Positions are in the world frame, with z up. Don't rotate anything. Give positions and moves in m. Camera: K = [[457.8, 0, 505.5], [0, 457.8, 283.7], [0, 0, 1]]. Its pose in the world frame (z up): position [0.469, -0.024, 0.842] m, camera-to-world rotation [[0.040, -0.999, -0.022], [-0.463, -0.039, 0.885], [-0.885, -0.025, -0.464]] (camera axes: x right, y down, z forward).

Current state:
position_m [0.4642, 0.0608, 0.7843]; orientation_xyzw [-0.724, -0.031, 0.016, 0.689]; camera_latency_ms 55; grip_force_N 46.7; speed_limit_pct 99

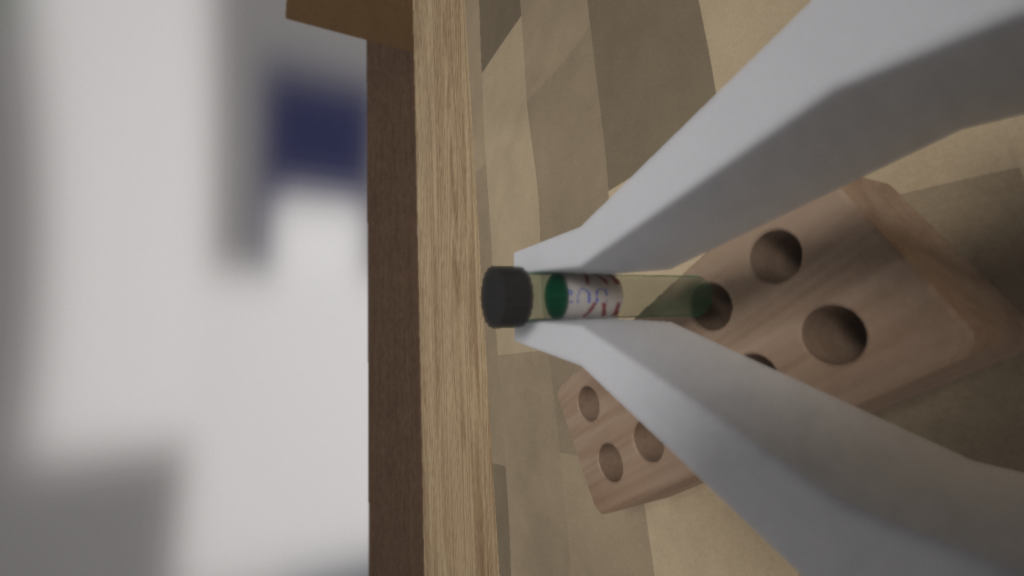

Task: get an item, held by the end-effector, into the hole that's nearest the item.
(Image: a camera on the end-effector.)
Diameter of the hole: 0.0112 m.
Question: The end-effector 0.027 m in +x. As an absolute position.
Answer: [0.4912, 0.0608, 0.7843]

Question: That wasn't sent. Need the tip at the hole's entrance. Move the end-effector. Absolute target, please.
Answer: [0.4616, 0.0591, 0.7820]
